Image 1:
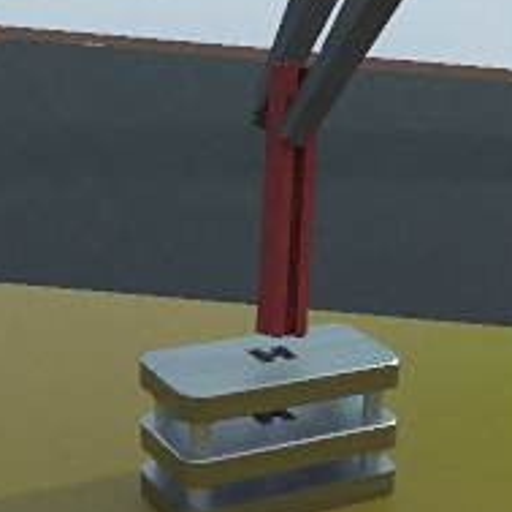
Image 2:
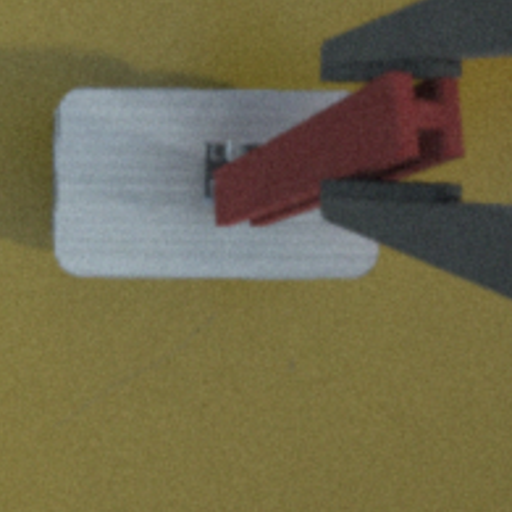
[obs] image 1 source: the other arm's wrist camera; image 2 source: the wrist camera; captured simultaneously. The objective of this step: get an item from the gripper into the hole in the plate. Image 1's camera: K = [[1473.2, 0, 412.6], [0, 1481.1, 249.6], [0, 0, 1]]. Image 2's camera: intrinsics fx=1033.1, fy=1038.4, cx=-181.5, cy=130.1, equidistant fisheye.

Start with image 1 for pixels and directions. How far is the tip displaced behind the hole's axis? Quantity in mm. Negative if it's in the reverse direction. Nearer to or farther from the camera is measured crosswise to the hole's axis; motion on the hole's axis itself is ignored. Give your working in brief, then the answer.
Tip at (281, 335), hole at (273, 352)
Gap along the axis ≈ 5.6 mm
Pushed straight in, it lands at (280, 358)
Its miss has a component of 5.6 px toward the viewer
Scale that way ≈ 1.53 px/mm
Offset = 5.6 / 1.53 = 3.7 mm
So: -3.7

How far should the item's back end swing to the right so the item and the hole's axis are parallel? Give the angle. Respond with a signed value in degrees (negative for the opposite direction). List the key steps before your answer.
Tip at (281, 335)
50 mm back along its center line: (292, 114)
If it were straight, that would be at (285, 118)
The difference has a component of 7.4 px to the right
At about 4.51 px/mm, that's 7.4 / 4.51 = 1.6 mm
Its back end leans asin(1.6 / 50) = 2° that way, so its tip points to the left
So: -2

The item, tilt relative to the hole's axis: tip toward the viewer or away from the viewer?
toward

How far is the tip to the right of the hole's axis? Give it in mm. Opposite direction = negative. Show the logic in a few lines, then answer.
Tip at (281, 335), hole at (273, 352)
Gap along the axis ≈ 5.6 mm
Pushed straight in, it lands at (280, 358)
Its miss has a component of 7.1 px to the right
Scale that way ≈ 4.36 px/mm
Offset = 7.1 / 4.36 = 1.6 mm
So: 1.6

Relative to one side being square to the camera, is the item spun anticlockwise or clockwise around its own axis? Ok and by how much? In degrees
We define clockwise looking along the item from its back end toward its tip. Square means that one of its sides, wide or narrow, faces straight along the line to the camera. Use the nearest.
Can't tell exactly from this view: somewhere between 23 degrees anticlockwise and 57 degrees anticlockwise. I'd look again from closer, or from another side.
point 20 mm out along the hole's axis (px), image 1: (275, 269)
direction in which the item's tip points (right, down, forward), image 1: [-0.06, 1.00, 0.04]
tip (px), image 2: (238, 199)
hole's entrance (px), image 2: (233, 172)
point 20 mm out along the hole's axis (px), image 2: (260, 176)
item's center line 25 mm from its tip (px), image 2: (299, 172)
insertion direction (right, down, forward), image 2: [0.21, 0.01, 0.98]
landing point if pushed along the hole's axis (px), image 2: (231, 197)

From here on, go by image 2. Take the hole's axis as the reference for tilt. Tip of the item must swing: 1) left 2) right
2

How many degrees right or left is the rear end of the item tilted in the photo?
8° right.

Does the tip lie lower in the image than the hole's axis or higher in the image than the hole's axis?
lower
